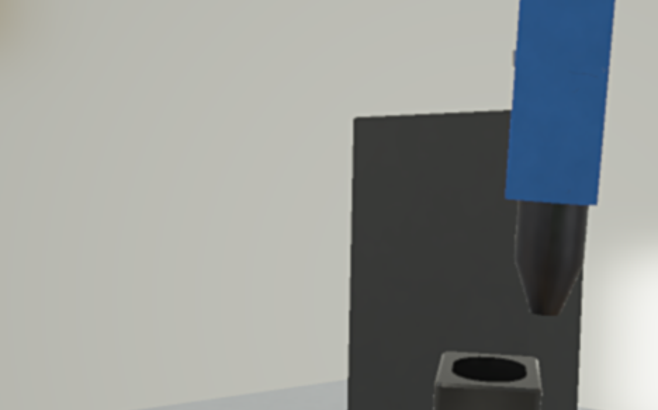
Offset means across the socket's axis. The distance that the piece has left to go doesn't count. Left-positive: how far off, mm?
-6.8 mm
